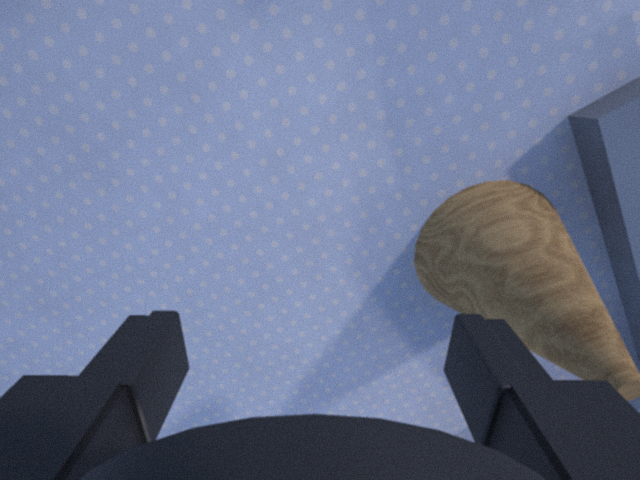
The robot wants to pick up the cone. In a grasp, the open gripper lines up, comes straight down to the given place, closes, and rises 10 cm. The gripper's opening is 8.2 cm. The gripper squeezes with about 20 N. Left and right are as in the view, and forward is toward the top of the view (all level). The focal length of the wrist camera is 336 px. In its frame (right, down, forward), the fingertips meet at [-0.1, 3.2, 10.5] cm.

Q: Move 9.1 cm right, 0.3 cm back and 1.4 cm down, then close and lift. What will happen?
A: It's held firmly, and lifts cleanly.

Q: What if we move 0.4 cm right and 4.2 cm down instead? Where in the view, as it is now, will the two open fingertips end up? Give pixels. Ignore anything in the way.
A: [230, 273] and [423, 275]

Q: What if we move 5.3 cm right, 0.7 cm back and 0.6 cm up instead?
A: [356, 373] and [625, 376]

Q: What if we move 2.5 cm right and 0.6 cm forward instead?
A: [263, 324] and [532, 327]

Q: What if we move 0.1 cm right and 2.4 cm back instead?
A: [200, 397] and [441, 399]
